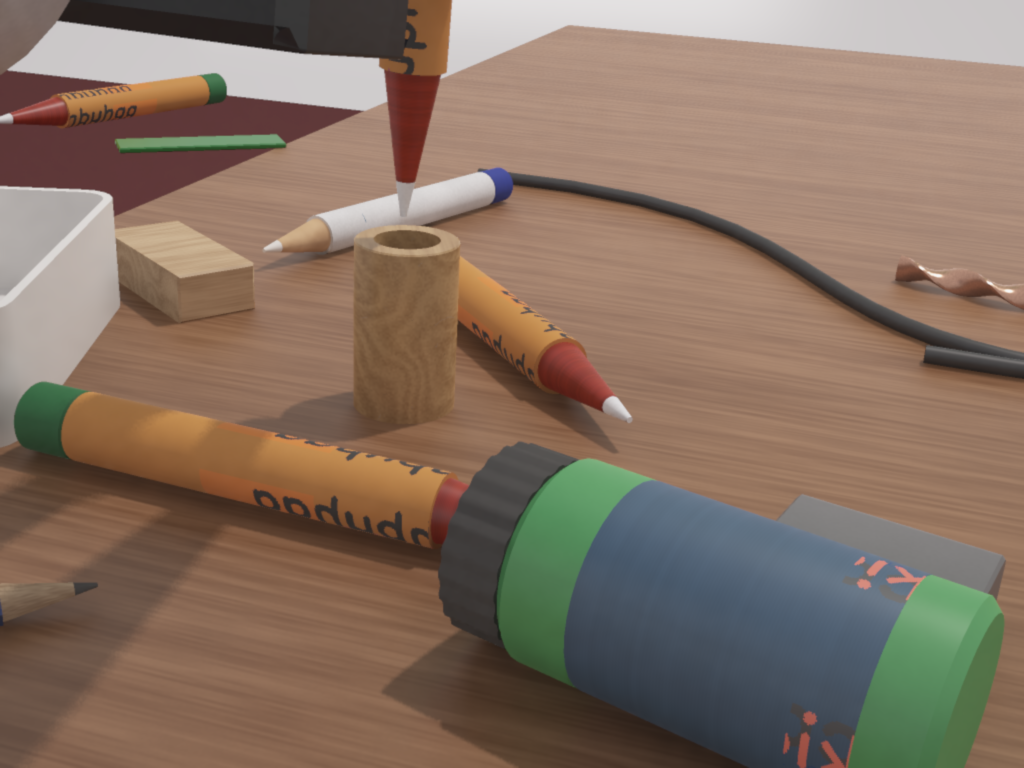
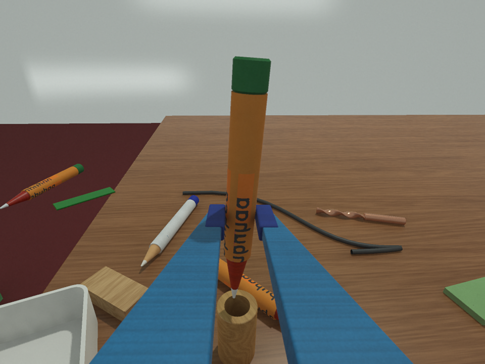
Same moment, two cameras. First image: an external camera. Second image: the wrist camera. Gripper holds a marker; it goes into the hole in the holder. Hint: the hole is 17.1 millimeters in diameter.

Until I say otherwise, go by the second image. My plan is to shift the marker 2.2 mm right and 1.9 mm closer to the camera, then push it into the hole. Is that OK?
No. Swing the marker's top 3° left, pivoting on its bottom. Then make that move, and guide it straight in.
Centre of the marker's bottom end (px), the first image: (403, 216)
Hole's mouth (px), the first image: (407, 239)
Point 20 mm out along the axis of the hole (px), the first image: (408, 161)
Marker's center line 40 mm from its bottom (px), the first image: (413, 56)
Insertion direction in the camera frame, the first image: [-0.05, 0.92, 0.39]
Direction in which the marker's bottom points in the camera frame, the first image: [-0.10, 0.91, 0.41]
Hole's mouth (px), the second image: (237, 305)
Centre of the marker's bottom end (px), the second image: (233, 297)
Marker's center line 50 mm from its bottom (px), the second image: (238, 235)
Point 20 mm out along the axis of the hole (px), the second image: (237, 282)
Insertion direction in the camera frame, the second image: [-0.02, 0.90, 0.43]
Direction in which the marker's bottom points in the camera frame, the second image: [-0.07, 0.90, 0.43]
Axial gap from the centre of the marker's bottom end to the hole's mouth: 5.3 mm
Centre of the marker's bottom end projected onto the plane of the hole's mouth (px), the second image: (233, 302)
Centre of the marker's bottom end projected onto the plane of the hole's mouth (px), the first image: (402, 236)

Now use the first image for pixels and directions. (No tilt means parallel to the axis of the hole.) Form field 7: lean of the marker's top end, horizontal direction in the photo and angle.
Right, 2°

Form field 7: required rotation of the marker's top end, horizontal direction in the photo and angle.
Left, 2°
